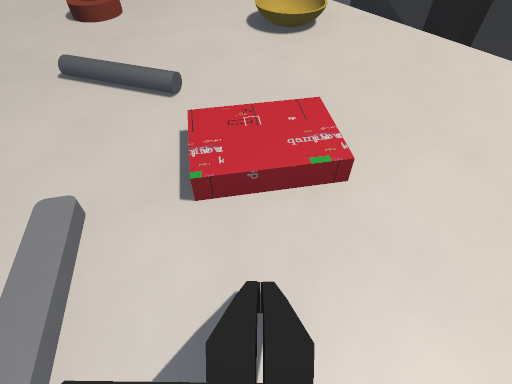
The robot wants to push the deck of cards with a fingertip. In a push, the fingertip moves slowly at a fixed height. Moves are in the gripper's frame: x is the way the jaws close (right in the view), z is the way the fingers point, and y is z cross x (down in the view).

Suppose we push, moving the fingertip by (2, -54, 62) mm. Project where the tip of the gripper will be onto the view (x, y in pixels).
(263, 167)

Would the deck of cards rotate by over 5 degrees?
No
